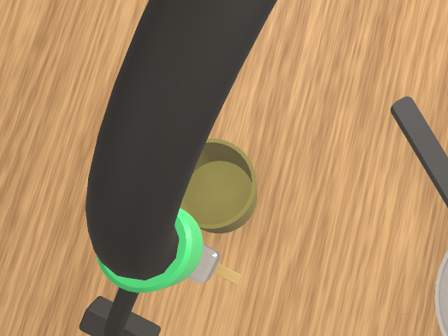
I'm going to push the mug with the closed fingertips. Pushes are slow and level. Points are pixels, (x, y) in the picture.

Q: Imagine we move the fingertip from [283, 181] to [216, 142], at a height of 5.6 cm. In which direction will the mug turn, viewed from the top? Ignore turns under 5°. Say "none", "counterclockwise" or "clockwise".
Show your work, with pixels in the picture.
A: In the picture, it goes mostly left.
The center of mass is at [211, 185].
The push's line passes above the center of mass.
Pushing left, above the center of mass, turns it counterclockwise.
Answer: counterclockwise
